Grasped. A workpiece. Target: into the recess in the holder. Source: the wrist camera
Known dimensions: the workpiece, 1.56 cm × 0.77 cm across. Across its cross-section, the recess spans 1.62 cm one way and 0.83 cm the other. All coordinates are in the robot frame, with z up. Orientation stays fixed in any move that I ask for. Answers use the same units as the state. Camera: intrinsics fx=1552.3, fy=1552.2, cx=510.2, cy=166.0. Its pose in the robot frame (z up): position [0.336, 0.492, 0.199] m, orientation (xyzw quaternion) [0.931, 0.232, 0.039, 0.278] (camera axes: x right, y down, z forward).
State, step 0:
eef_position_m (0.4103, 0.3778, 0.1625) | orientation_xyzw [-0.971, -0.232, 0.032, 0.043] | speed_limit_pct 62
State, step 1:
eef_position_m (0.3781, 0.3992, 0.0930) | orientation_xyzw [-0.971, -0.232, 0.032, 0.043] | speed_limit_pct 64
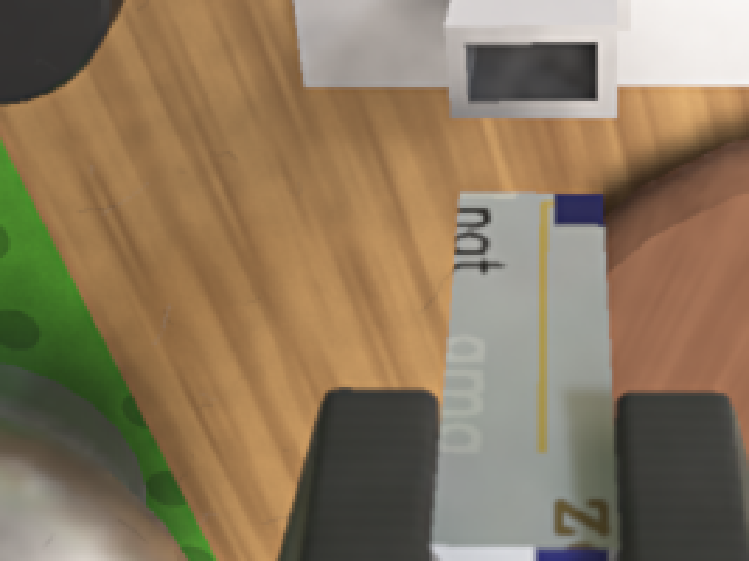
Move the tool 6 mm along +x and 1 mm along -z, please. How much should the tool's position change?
(0.0060, 0.0000, -0.0010)

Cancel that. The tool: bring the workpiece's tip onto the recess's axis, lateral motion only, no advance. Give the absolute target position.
(0.3751, 0.4026, 0.0930)
